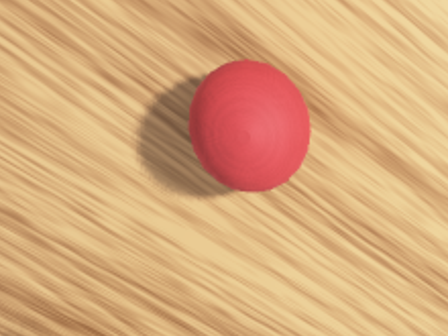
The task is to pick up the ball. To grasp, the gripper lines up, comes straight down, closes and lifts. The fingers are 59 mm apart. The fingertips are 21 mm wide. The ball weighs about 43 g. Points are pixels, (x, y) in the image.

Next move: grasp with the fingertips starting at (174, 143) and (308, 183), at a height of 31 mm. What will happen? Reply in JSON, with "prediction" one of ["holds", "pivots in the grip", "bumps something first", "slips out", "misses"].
{"prediction": "holds"}
